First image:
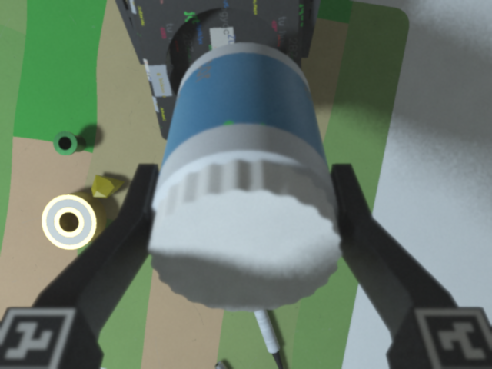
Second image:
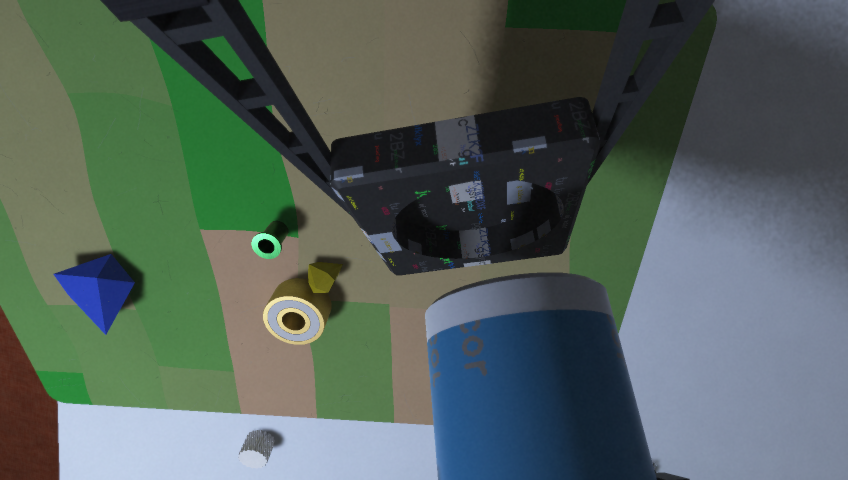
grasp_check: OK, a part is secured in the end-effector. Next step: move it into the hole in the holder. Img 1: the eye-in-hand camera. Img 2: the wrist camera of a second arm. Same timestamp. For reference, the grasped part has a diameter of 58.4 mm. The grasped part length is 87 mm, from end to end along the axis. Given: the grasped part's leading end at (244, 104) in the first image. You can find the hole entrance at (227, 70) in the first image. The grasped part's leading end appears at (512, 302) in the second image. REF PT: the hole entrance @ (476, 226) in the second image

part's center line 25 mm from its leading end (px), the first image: (244, 137)
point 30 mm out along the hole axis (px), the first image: (225, 102)
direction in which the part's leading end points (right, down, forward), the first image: [0.00, -0.67, 0.74]
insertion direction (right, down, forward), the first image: [0.00, -0.67, 0.74]
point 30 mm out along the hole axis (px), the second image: (487, 308)
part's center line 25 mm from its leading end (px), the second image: (525, 380)
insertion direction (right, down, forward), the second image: [-0.07, -0.91, 0.42]
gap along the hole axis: 0.0282 m
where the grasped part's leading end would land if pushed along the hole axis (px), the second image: (500, 225)
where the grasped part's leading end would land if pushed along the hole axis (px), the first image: (244, 74)

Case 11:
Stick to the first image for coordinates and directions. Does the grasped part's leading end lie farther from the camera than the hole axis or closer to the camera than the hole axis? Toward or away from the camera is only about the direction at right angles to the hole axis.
farther

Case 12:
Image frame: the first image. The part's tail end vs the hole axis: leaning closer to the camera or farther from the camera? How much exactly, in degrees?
0°
